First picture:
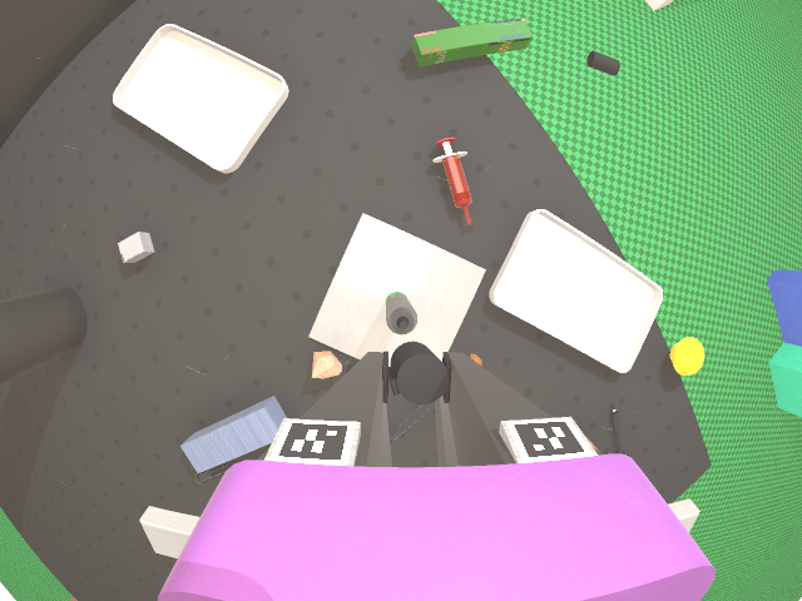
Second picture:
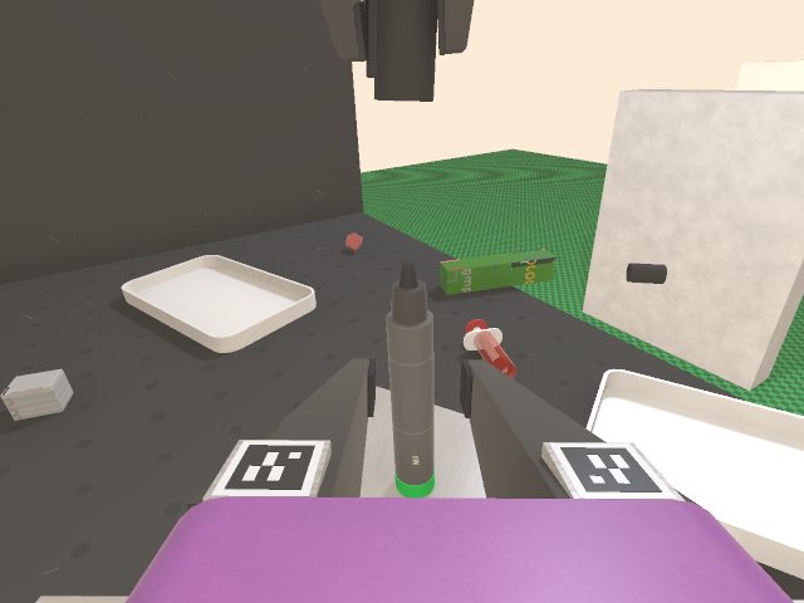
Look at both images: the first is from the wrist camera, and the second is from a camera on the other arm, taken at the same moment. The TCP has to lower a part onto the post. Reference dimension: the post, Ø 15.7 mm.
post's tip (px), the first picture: (403, 325)
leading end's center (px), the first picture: (412, 362)
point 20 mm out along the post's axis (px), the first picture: (405, 330)
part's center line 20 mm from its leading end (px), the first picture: (418, 372)
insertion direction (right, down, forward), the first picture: [-0.04, -0.09, 0.99]
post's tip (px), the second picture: (407, 263)
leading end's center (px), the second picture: (403, 100)
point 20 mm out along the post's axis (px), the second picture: (406, 215)
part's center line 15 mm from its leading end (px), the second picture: (405, 48)
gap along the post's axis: 60.9 mm
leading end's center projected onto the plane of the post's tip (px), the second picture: (409, 271)
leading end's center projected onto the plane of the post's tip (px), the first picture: (405, 337)
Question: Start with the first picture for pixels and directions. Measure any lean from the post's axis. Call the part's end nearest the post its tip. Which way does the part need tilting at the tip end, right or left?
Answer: Right
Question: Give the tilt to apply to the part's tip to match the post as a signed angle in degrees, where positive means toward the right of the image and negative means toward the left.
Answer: +3°
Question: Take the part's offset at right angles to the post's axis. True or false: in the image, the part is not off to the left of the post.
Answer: True
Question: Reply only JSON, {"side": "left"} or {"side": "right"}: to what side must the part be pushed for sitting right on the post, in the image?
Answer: {"side": "left"}
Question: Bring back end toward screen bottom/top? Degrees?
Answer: Toward screen bottom, 3°
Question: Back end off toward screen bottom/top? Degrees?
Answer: Toward screen top, 3°
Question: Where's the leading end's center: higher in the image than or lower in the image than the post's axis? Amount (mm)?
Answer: 7.6 mm lower
